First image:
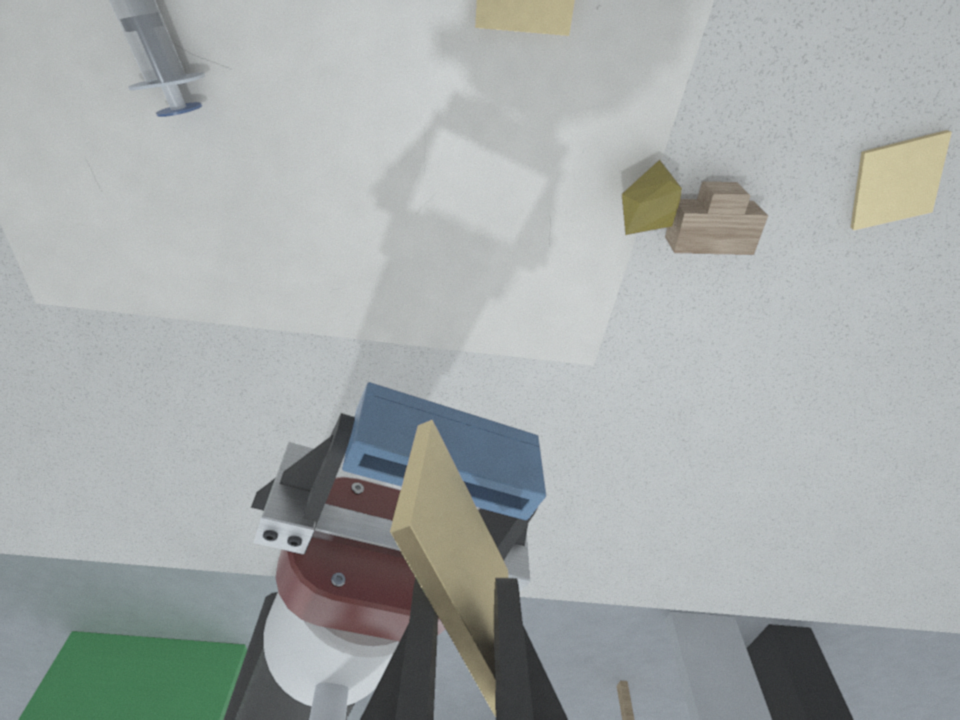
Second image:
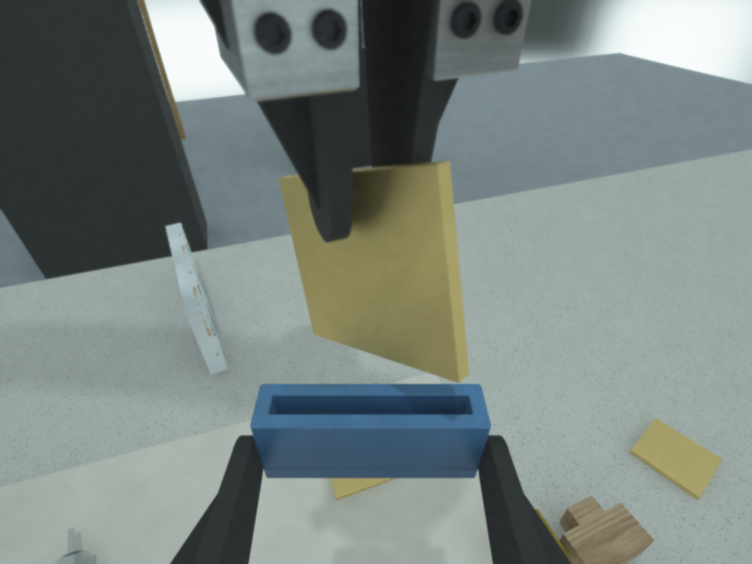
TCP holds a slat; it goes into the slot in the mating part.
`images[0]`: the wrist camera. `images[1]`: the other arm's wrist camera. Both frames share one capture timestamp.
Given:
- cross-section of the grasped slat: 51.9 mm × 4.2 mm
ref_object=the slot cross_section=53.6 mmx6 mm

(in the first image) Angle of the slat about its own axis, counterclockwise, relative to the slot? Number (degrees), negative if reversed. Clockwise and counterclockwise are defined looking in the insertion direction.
-42.4

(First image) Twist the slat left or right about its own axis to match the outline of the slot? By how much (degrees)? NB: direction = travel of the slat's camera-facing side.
42.4 deg left

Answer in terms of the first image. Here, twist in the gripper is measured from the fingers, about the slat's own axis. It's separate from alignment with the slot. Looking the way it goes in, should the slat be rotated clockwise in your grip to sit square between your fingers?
Yes

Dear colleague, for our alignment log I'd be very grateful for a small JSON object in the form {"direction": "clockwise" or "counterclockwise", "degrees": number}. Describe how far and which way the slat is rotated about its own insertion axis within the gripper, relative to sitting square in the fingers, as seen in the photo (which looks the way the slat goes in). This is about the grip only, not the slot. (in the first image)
{"direction": "counterclockwise", "degrees": 24.7}

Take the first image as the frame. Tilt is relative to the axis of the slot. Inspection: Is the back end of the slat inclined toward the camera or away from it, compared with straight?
The back end is inclined 20.8° toward the camera.

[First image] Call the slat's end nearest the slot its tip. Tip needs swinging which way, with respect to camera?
Toward the camera.

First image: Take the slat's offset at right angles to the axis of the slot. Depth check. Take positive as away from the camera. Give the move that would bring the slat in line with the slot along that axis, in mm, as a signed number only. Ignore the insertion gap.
+7

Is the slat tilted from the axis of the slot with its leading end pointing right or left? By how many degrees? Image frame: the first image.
1.6 deg right

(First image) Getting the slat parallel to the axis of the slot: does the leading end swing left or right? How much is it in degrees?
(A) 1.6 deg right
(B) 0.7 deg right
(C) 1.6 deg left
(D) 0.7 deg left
C
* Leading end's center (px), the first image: [465, 500]
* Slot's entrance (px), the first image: [446, 484]
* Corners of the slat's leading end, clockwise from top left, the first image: [418, 425], [432, 419], [508, 569], [494, 574]
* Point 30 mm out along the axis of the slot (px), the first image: [442, 576]
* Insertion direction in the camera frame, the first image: [0.00, -0.63, 0.78]
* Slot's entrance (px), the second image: [370, 404]
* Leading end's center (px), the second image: [380, 352]
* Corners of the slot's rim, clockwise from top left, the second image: [272, 394], [469, 394], [473, 413], [268, 413]
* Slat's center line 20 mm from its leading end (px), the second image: [368, 281]
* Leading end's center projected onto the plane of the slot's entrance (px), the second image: [379, 379]
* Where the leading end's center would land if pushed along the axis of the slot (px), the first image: [465, 469]

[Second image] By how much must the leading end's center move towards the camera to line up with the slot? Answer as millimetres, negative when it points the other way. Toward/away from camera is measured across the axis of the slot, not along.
+8

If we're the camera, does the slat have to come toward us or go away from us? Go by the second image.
toward us
